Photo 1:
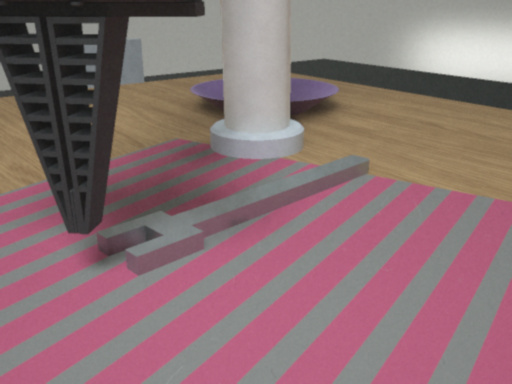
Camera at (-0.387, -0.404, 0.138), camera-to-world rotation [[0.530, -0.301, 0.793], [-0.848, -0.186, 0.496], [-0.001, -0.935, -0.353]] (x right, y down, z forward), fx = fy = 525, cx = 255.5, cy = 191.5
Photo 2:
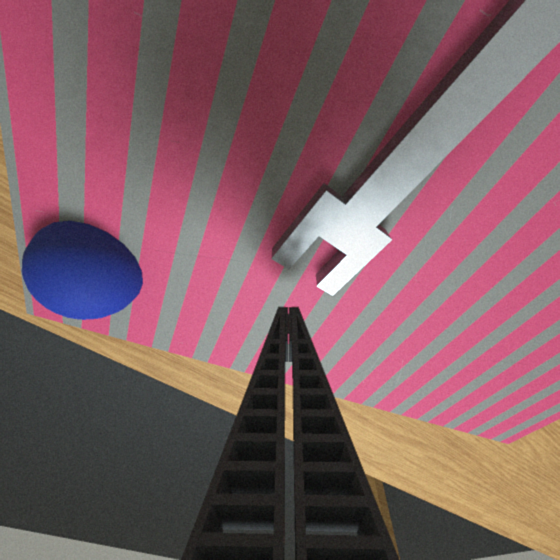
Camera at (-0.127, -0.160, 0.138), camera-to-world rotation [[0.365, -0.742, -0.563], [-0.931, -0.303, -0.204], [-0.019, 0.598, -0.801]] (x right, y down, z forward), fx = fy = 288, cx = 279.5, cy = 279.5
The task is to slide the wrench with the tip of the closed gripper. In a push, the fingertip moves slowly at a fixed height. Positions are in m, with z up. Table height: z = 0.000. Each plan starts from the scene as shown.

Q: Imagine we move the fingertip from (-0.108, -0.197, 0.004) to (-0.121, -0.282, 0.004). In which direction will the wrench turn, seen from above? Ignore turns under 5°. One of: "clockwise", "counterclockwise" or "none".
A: counterclockwise

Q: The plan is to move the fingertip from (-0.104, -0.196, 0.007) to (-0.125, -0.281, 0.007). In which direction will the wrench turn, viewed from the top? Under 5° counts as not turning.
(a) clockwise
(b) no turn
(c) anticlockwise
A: c

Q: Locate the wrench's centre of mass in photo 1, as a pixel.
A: (253, 202)

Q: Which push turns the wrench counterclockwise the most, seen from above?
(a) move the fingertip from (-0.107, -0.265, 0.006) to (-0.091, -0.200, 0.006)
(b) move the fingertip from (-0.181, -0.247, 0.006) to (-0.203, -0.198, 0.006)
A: (a)

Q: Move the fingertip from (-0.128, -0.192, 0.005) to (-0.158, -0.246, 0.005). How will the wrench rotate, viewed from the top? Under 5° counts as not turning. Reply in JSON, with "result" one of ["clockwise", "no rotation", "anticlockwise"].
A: {"result": "anticlockwise"}

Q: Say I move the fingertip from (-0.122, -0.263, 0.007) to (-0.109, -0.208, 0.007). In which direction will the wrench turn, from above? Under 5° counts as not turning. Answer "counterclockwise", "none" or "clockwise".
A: clockwise

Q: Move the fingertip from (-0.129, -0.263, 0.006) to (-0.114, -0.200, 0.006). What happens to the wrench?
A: It slides, and turns clockwise by about 20° (seen from above).

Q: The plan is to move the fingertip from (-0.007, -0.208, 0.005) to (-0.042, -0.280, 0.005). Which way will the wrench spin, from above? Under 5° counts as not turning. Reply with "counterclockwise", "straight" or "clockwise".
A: clockwise

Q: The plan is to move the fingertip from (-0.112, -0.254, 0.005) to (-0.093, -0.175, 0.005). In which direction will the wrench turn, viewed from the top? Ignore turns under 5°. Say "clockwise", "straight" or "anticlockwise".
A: anticlockwise

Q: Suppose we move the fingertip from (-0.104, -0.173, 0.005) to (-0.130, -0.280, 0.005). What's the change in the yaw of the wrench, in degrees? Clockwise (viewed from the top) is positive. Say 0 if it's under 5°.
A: -32
